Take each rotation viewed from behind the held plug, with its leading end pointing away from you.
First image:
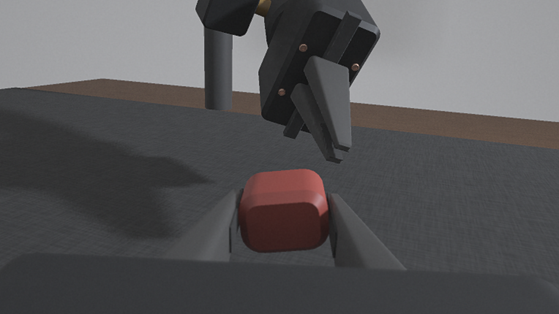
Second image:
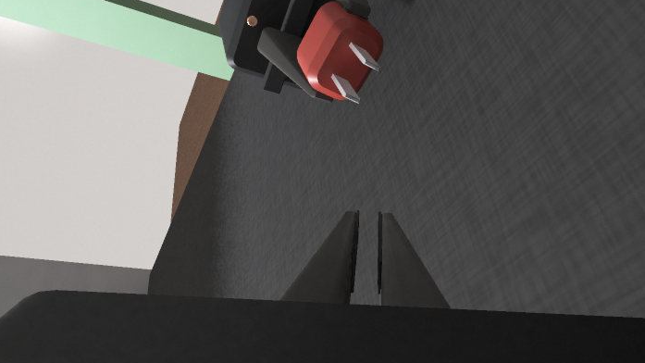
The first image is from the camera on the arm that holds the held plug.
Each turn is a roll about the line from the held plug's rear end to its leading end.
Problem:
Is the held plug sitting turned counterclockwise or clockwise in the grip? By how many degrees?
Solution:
Counterclockwise, 8°

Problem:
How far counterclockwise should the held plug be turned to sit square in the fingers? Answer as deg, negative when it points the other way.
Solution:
-8
